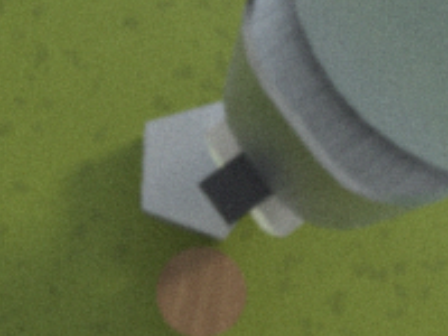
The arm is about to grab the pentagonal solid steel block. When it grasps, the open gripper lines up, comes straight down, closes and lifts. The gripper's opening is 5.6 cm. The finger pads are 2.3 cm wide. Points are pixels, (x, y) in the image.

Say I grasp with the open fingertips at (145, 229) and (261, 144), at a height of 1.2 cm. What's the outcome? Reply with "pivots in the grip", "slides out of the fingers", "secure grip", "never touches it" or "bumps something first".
secure grip
